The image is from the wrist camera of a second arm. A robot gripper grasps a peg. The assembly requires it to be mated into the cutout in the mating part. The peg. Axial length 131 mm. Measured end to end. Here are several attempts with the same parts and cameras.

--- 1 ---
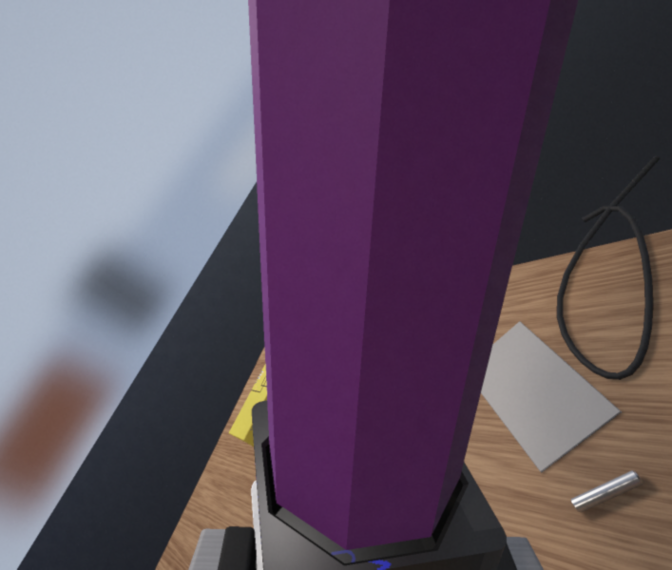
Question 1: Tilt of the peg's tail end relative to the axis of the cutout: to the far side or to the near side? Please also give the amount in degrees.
0°
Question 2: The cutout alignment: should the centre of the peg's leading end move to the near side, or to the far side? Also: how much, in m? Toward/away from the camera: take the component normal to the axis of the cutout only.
0.000 m
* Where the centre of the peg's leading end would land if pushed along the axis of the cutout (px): (360, 462)

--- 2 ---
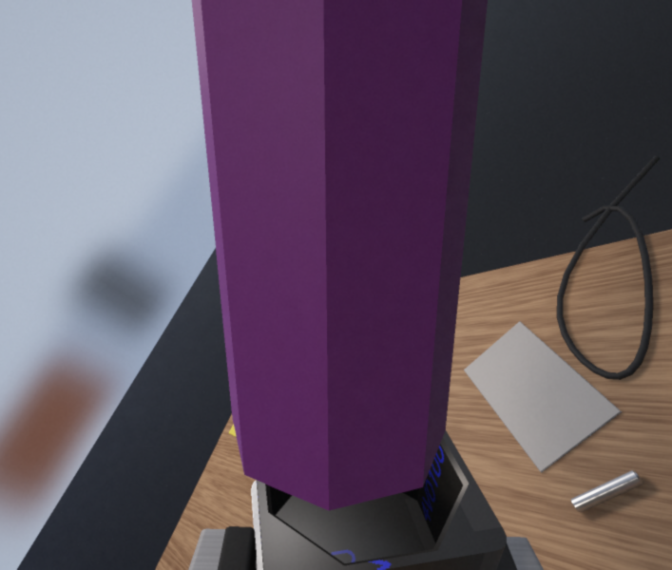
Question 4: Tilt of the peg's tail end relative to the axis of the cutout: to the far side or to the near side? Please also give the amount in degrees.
Far side, 8°
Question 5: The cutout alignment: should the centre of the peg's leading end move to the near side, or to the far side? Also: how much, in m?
Far side, 0.005 m
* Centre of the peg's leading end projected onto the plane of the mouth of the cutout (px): (333, 478)

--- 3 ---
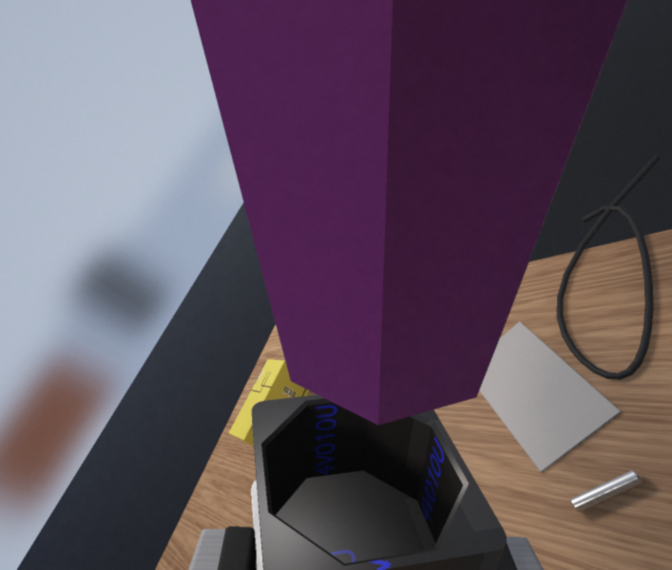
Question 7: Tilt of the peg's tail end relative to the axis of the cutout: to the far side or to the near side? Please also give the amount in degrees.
Near side, 21°
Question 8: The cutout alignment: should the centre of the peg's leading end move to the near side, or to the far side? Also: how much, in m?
Near side, 0.002 m
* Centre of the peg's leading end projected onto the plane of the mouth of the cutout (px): (369, 457)

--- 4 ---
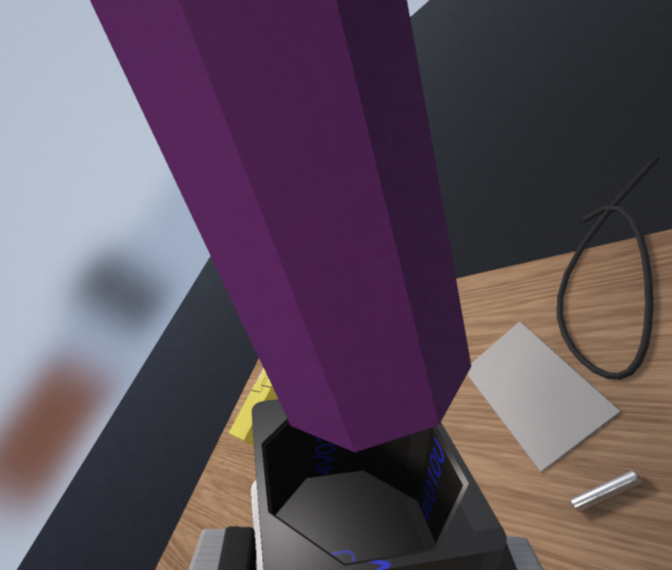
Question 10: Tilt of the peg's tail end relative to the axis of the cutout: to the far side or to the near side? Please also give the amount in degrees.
Near side, 5°
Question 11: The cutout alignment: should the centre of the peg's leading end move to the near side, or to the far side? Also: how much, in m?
Near side, 0.009 m
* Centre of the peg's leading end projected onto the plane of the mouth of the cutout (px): (366, 431)

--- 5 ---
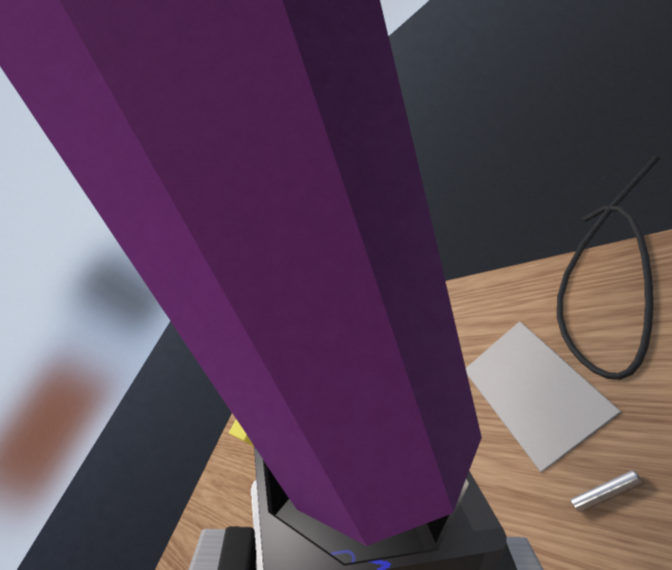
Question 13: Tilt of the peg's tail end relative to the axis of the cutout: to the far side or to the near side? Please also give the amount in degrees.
Near side, 9°
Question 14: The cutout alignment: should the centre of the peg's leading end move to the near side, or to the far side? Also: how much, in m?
Far side, 0.001 m
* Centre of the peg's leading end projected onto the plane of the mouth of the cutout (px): (375, 467)
